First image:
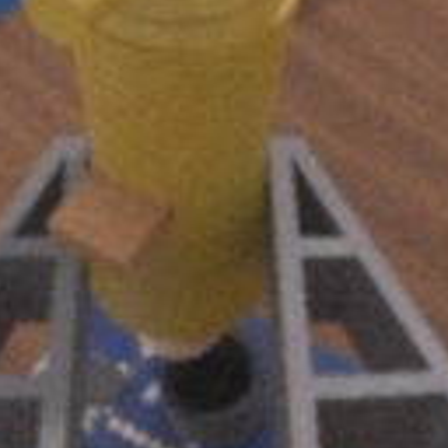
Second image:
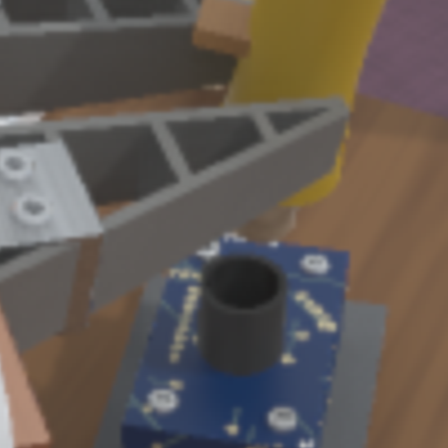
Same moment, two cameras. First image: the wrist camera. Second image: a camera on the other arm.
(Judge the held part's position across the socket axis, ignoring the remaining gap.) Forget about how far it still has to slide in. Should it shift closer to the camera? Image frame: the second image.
Yes

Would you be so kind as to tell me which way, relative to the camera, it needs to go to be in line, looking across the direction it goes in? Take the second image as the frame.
Toward the camera

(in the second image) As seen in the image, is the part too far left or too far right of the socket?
Too far right

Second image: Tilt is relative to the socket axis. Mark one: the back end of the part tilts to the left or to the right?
right

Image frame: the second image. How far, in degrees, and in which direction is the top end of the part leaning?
9° to the right

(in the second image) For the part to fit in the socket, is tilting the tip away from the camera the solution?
No

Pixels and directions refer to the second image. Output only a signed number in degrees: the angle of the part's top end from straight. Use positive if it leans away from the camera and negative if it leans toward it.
-2

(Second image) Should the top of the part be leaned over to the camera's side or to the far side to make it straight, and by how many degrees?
To the far side, 2 degrees.
